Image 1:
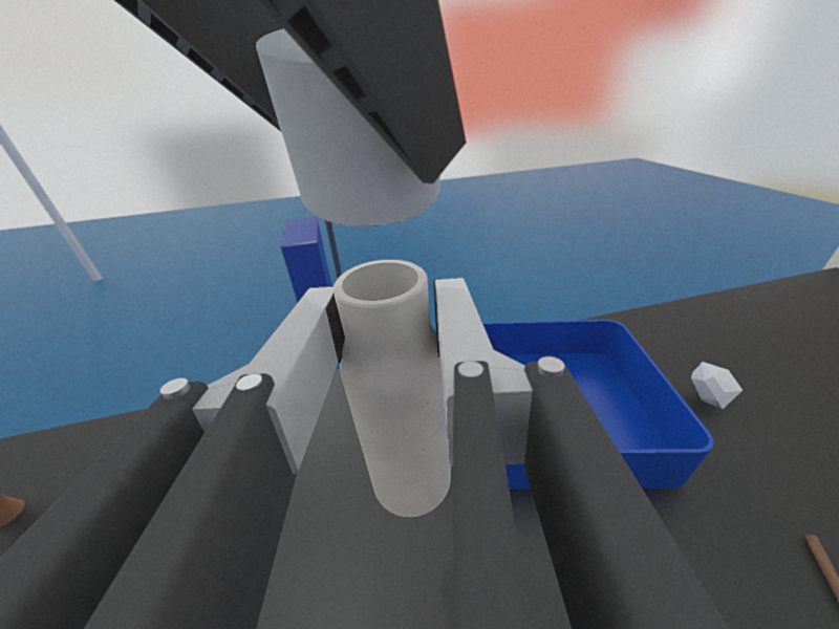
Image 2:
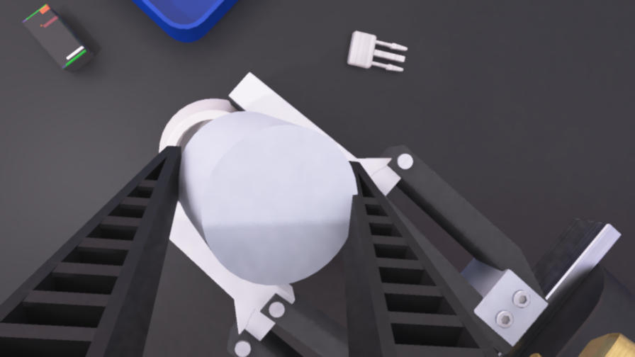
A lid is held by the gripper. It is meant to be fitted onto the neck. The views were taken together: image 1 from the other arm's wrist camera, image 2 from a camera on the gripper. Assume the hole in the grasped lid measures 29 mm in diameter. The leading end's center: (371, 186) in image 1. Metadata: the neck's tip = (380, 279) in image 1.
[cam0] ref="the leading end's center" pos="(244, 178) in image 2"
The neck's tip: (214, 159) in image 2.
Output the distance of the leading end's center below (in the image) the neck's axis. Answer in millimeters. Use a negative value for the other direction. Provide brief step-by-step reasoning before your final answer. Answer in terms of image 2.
Leading end at (244, 178), neck at (214, 159)
Gap along the axis ≈ 28.5 mm
Pushed straight on, it lands at (239, 168)
Its miss has a component of 9.9 px toward the bottom of the picture
Scale that way ≈ 3.49 px/mm
Offset = 9.9 / 3.49 = 2.8 mm
Answer: 2.8
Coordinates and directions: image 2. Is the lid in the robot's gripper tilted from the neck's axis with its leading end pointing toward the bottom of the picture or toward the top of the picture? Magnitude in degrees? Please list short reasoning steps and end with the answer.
Leading end at (244, 178)
20 mm back along its center line: (271, 198)
If it were straight, that would be at (249, 187)
The difference has a component of 11.4 px toward the bottom of the picture
At about 4.89 px/mm, that's 11.4 / 4.89 = 2.3 mm
Its back end leans asin(2.3 / 20) = 7° that way, so its leading end points toward the top of the picture
Answer: 7° up
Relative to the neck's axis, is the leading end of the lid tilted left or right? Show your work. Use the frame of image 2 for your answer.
Leading end at (244, 178)
20 mm back along its center line: (271, 198)
If it were straight, that would be at (249, 187)
The difference has a component of 22.7 px right
At about 4.94 px/mm, that's 22.7 / 4.94 = 4.6 mm
Its back end leans asin(4.6 / 20) = 13° that way, so its leading end points left
Answer: left
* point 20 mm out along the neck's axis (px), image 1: (369, 213)
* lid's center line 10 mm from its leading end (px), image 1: (365, 142)
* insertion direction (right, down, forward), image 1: [0.07, 0.82, 0.57]
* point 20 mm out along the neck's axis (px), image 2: (214, 164)
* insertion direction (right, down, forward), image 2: [-0.17, -0.09, 0.98]
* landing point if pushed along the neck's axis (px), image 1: (387, 291)
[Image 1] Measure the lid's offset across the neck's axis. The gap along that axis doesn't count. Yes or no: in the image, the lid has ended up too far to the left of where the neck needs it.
No
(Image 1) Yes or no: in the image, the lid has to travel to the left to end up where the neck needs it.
Yes
